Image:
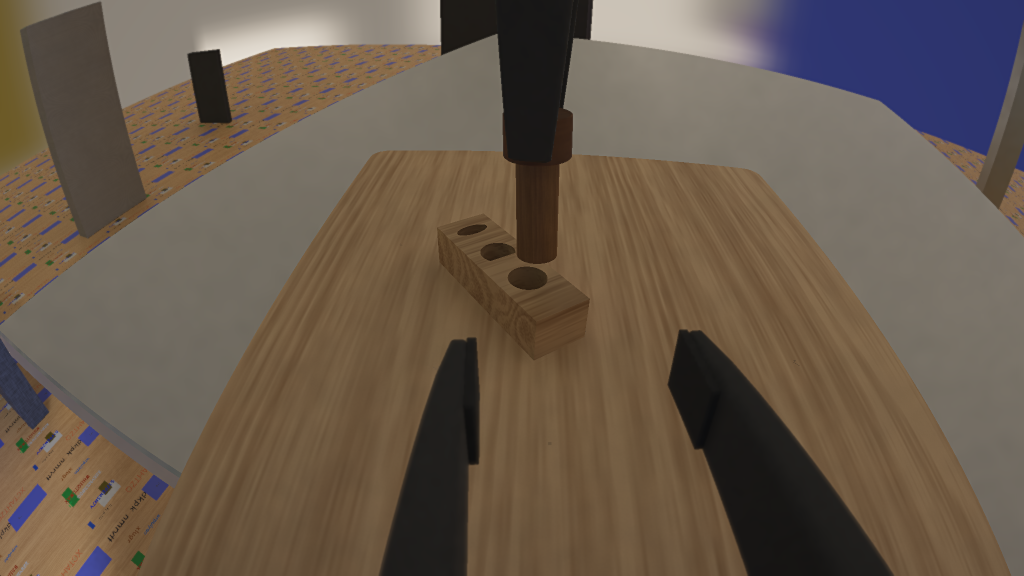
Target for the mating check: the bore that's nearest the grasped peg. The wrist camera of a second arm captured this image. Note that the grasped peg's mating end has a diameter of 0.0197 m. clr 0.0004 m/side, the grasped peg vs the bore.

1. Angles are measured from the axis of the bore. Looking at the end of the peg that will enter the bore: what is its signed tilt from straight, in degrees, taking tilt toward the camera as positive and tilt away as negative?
4°

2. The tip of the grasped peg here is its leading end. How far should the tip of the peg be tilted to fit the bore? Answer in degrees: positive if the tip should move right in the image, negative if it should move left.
-2°

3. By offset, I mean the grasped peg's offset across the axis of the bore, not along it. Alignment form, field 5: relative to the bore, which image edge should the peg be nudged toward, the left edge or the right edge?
Left edge

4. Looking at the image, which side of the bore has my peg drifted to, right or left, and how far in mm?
Right, 3.9 mm

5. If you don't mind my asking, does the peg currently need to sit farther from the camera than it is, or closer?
farther

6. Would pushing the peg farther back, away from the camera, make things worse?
No

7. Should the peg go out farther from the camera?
Yes
